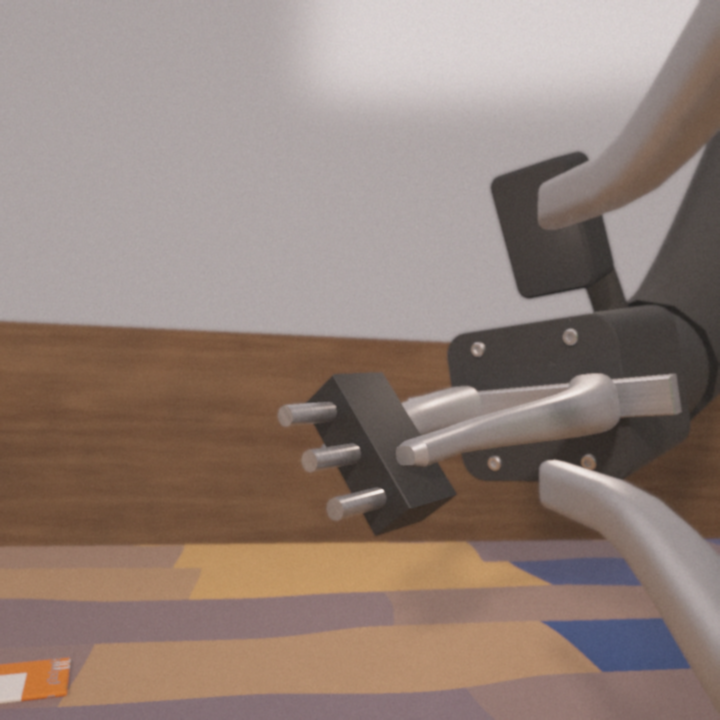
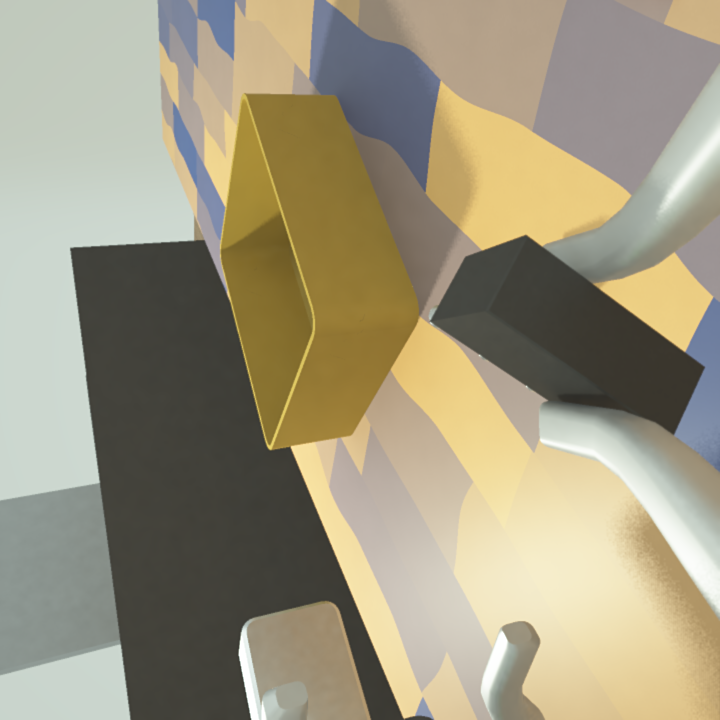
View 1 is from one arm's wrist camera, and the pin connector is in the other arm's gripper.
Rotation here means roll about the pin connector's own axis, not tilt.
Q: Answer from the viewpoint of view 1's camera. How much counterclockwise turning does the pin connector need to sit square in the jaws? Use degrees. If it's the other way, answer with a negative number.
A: -31.8
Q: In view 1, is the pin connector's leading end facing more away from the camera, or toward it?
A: toward
